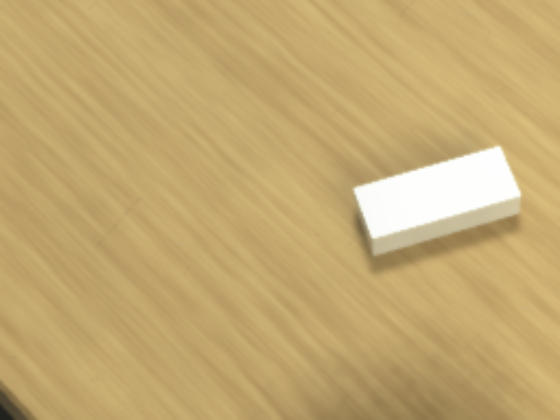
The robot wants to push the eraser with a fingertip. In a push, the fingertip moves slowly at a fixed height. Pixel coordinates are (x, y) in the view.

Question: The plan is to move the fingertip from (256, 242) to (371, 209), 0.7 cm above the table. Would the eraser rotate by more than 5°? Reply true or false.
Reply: false
